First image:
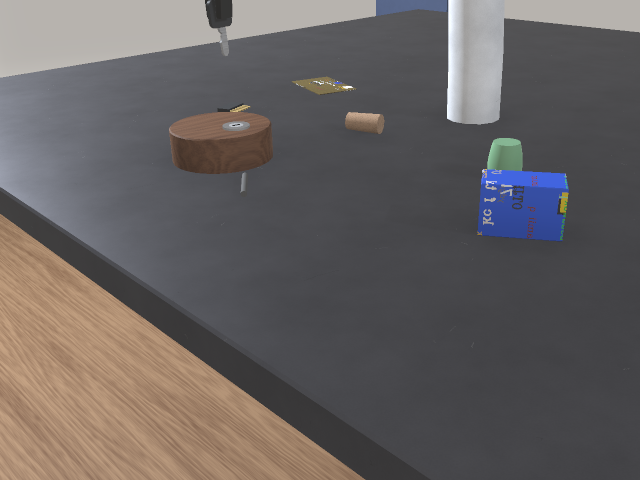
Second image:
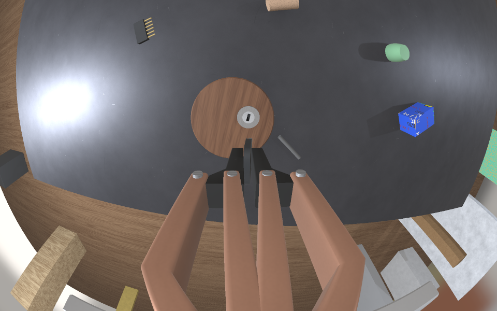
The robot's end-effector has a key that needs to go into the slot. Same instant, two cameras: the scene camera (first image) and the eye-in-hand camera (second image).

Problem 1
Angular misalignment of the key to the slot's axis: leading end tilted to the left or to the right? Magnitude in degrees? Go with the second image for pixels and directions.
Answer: Right, 5°
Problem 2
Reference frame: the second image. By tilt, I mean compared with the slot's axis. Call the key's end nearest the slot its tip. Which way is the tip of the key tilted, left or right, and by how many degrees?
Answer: Right, 5 degrees
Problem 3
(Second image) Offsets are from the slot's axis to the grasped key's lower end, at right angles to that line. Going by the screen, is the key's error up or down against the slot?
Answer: The error is down on the screen.
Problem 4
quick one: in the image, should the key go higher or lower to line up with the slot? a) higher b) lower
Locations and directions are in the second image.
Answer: a
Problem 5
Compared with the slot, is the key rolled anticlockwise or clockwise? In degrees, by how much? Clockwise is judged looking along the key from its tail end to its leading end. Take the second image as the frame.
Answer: Hard to tell from this view: somewhere between 4° anticlockwise and 40° anticlockwise. I'd look again from closer, or from another side.
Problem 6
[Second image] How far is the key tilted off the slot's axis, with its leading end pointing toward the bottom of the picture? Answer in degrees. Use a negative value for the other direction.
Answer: 0
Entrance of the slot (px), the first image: (236, 125)
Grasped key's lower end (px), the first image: (225, 56)
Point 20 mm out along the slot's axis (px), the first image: (234, 103)
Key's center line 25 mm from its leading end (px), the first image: (221, 26)
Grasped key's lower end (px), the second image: (250, 141)
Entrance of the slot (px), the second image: (248, 117)
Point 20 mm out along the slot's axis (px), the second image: (249, 121)
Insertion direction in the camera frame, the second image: [-0.03, -0.40, 0.92]
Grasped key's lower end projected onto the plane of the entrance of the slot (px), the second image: (248, 122)
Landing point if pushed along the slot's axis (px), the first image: (231, 126)
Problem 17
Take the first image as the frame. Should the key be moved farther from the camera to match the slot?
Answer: Yes
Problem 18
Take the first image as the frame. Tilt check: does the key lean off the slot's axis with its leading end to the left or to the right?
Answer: Right
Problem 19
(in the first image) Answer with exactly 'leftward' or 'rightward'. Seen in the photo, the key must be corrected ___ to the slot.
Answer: rightward
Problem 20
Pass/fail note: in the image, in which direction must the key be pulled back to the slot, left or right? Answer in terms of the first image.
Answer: Right
